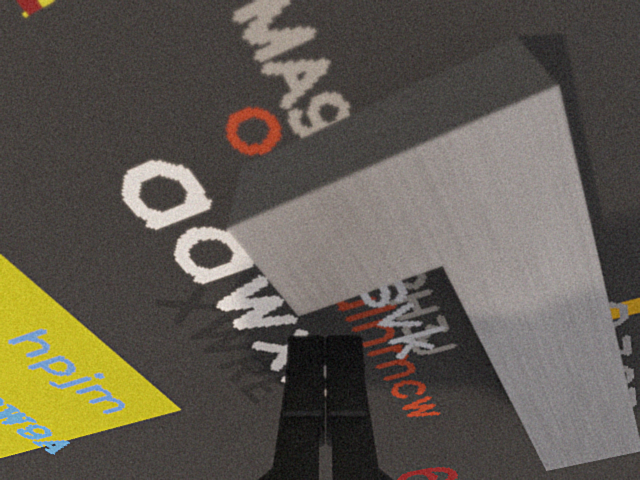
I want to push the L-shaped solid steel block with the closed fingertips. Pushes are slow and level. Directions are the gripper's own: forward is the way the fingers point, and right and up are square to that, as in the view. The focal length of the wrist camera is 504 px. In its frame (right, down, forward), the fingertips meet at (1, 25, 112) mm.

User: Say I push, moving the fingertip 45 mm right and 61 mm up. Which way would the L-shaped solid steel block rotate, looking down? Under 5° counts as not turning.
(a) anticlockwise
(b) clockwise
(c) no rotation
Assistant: b

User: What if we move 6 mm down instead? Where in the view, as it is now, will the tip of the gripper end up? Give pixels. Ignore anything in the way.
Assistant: (326, 368)
